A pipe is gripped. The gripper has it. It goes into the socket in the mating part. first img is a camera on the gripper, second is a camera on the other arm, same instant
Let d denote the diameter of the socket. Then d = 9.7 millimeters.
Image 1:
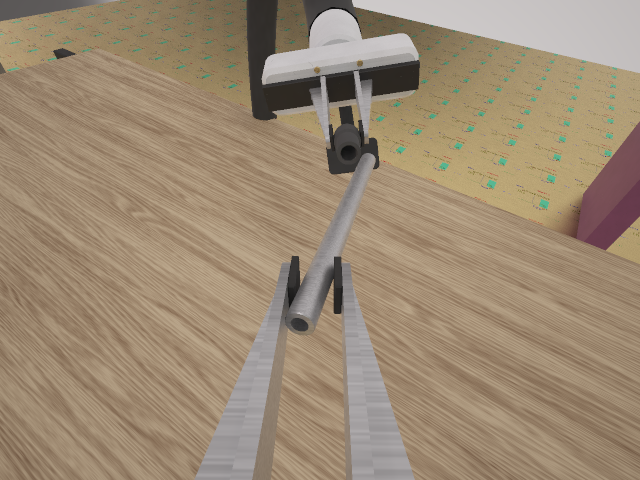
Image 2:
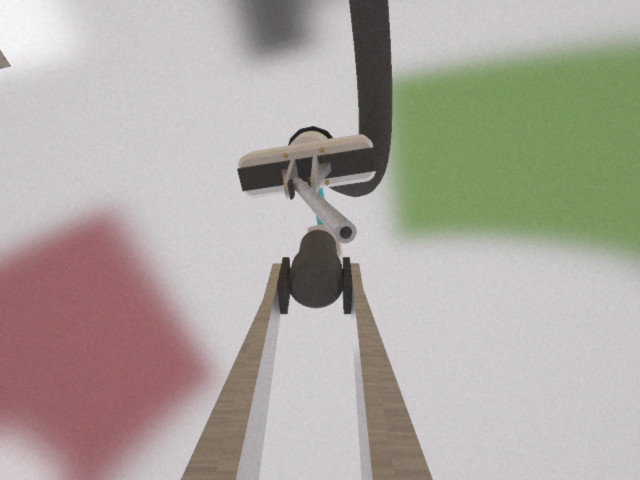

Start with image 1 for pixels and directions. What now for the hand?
Tilt the pipe's rear end 13° to the right and 5° further from the camera, pivoting on its tip. Shift the pipe 10.7 mm to the left and 6.5 mm nearer to the camera. Then guide it straight in.
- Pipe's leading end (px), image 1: [368, 160]
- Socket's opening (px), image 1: [348, 153]
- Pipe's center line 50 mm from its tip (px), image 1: [353, 195]
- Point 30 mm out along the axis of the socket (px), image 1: [351, 173]
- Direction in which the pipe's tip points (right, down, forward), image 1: [0.24, -0.52, 0.82]
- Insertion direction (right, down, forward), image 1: [0.01, -0.55, 0.83]
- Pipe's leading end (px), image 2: [345, 232]
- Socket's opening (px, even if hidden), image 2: [318, 246]
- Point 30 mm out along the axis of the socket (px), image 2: [319, 223]
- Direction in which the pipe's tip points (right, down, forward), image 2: [0.23, 0.27, -0.93]
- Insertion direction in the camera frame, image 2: [0.00, 0.34, -0.94]
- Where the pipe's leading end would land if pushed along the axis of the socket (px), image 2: [346, 233]
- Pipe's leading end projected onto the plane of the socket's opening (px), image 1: [367, 159]
